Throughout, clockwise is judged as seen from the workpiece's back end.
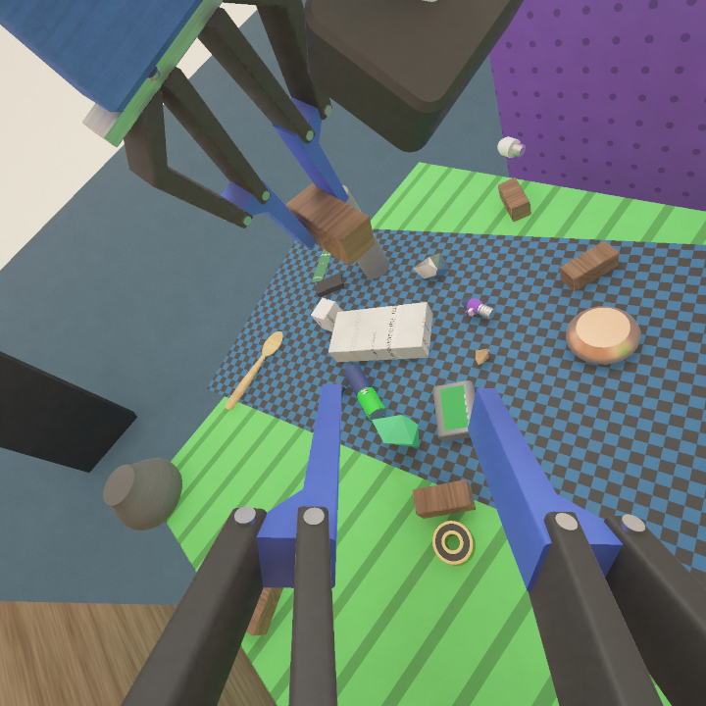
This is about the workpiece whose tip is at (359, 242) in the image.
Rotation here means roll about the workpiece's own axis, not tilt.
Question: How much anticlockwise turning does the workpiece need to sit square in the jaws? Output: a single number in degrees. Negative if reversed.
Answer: -17
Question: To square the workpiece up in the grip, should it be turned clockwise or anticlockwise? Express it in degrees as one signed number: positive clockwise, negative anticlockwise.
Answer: 17
